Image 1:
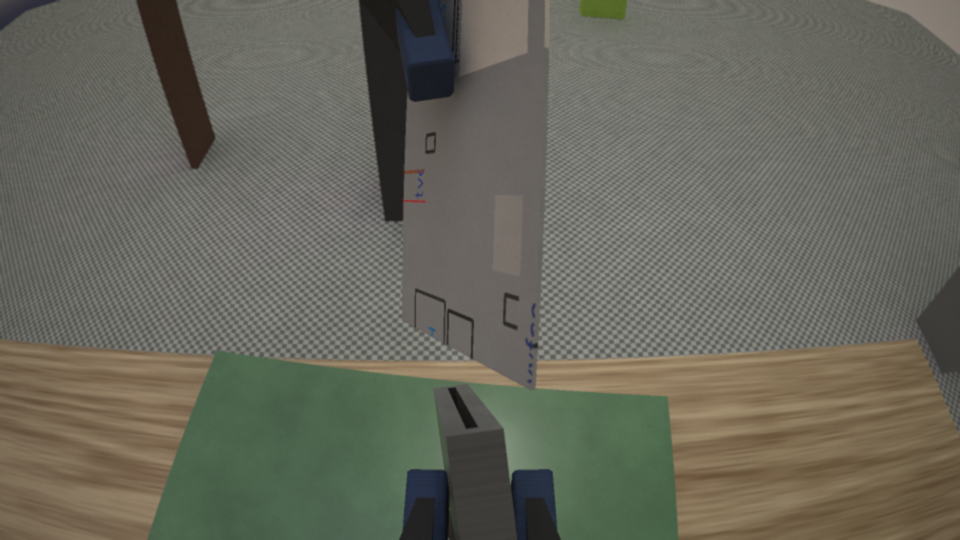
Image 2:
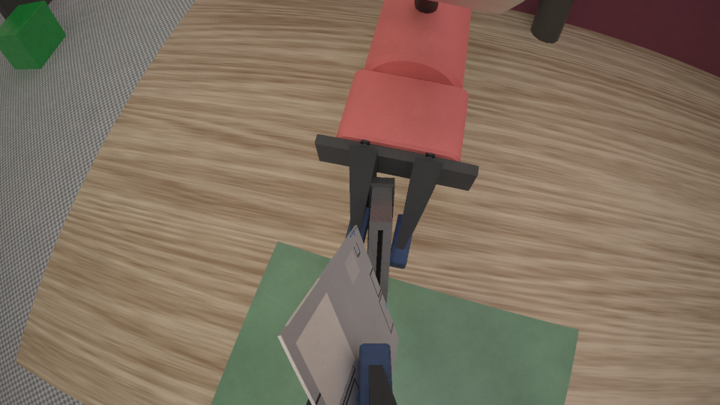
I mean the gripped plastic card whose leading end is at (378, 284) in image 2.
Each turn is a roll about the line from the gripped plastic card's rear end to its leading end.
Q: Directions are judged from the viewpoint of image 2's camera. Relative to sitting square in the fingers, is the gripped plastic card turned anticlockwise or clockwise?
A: anticlockwise
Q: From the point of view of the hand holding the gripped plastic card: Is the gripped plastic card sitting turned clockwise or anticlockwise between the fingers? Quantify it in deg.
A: anticlockwise, 21°
